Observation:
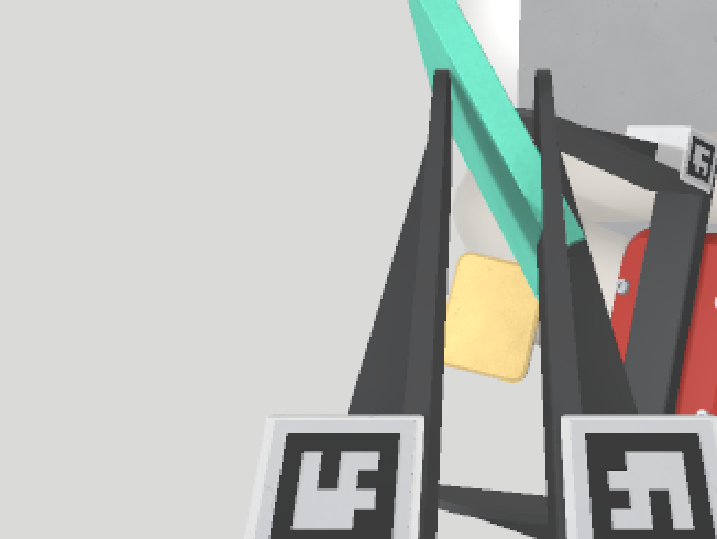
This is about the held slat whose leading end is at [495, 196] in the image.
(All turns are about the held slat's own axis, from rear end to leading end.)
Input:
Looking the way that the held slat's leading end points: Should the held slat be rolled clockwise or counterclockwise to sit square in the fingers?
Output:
Clockwise
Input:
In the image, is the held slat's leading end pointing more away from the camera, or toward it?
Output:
Away
